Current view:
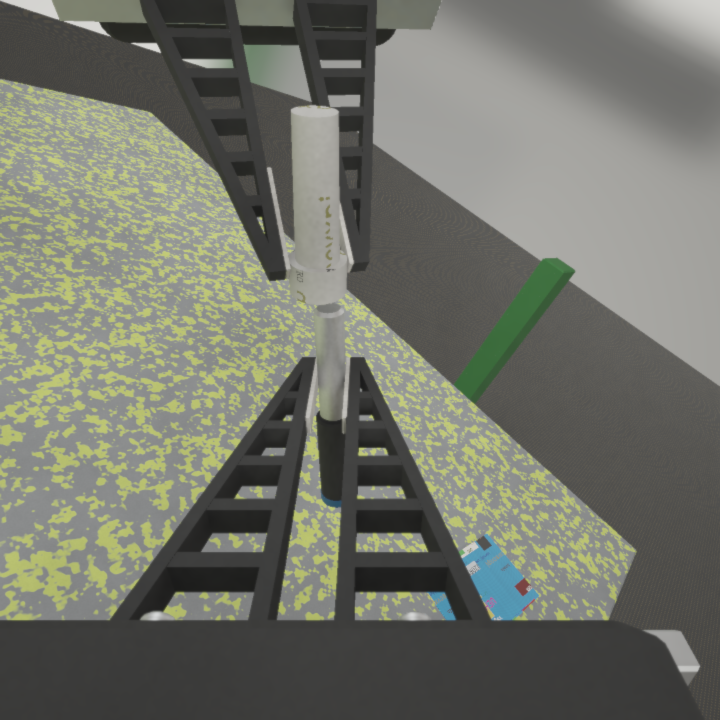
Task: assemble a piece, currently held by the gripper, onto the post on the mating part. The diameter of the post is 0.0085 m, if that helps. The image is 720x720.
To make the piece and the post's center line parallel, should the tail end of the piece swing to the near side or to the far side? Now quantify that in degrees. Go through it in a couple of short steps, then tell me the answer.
If it were straight, the piece would be seen about 66° from end-on
It's seen about 59° from end-on
Its tail end leans 66 - 59 = 7° to the near side, so its leading end points to the far side
Answer: 7° to the far side

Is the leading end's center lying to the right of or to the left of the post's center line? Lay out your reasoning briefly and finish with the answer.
Leading end at [318, 290], post at [328, 307]
Gap along the axis ≈ 3.4 mm
Pushed straight on, it lands at [318, 301]
Its miss has a component of 9.4 px left
Scale that way ≈ 3.6 px/mm
Offset = 9.4 / 3.6 = 2.6 mm
Answer: Left

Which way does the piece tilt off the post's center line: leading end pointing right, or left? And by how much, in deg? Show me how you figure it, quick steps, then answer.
Leading end at [318, 290]
30 mm back along its center line: [316, 182]
If it were straight, that would be at [311, 177]
The difference has a component of 4.4 px right
At about 4.14 px/mm, that's 4.4 / 4.14 = 1.1 mm
Its tail end leans asin(1.1 / 30) = 2° that way, so its leading end points left
Answer: 2° left

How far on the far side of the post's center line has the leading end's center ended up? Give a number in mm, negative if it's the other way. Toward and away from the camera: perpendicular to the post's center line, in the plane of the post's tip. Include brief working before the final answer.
Leading end at [318, 290], post at [328, 307]
Gap along the axis ≈ 3.4 mm
Pushed straight on, it lands at [318, 301]
Its miss has a component of 6.8 px to the far side
Scale that way ≈ 1.55 px/mm
Offset = 6.8 / 1.55 = 4.4 mm
Answer: 4.4
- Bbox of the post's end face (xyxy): [316, 302, 340, 313]
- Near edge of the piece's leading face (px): [318, 305]
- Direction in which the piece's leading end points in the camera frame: [-0.05, 0.77, 0.63]
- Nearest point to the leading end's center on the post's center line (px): [328, 296]
